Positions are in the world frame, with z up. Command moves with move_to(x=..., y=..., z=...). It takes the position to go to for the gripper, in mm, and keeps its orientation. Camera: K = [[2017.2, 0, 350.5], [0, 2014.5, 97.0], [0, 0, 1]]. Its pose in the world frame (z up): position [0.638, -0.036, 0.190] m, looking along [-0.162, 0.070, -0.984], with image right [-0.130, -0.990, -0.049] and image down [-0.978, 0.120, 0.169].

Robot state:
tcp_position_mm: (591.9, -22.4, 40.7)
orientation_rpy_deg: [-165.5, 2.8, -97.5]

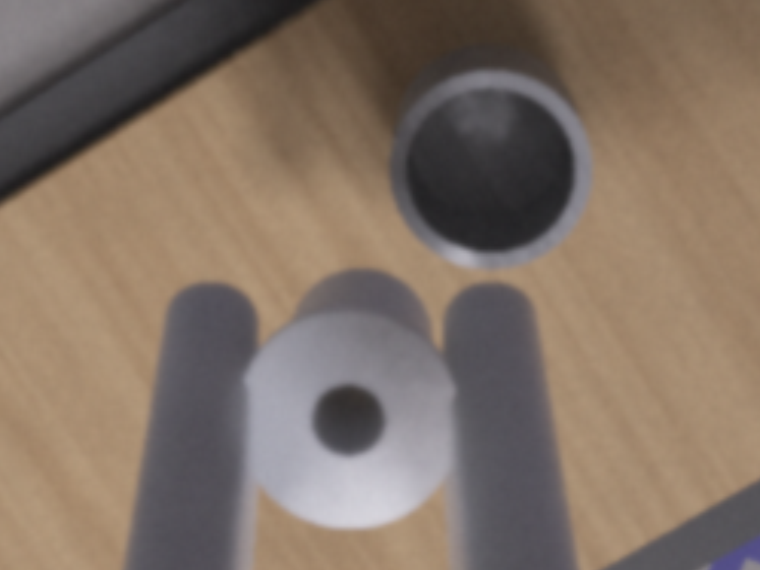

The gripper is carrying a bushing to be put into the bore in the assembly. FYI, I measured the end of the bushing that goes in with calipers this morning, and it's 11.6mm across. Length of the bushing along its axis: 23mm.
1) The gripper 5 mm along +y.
move_to(x=591.9, y=-17.4, z=40.7)
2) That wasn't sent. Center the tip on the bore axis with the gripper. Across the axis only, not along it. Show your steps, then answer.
Now at (591.9, -22.4, 40.7)
Move by (10.5, -11.9, 0.0)
x: 591.9 + 10.5 = 602.4
y: -22.4 - 11.9 = -34.3
z: 40.7 + 0.0 = 40.7
Answer: move_to(x=602.4, y=-34.3, z=40.7)
